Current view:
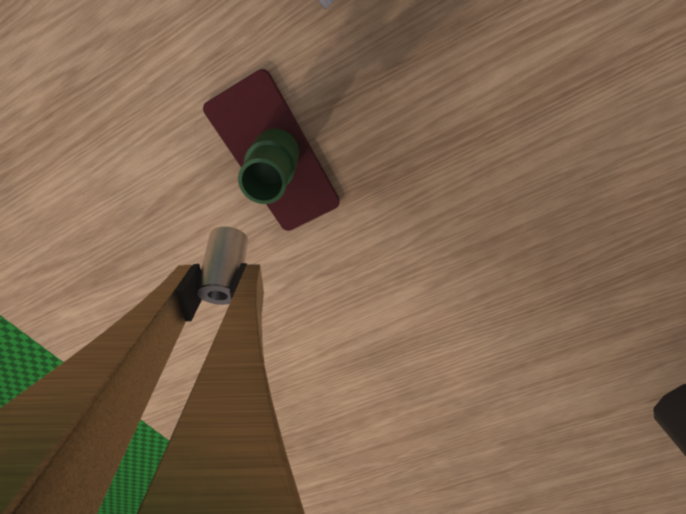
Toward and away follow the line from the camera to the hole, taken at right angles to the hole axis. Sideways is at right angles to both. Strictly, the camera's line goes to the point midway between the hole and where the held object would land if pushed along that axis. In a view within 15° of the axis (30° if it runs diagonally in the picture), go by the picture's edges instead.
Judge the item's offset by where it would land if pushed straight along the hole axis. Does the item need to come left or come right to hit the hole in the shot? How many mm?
Right, 1.8 mm
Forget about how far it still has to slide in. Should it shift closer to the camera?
Yes
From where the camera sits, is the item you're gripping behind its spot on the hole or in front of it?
Behind
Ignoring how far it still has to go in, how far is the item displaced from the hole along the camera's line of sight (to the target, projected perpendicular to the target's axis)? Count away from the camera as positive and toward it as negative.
+17.3 mm
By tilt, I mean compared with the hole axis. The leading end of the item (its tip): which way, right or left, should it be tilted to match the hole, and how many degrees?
Right, 12°
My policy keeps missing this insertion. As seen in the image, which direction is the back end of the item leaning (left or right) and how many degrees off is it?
Right, 12 degrees
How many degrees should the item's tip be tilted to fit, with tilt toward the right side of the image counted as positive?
12°
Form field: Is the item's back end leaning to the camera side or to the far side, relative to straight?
The back end leans 21° to the far side.
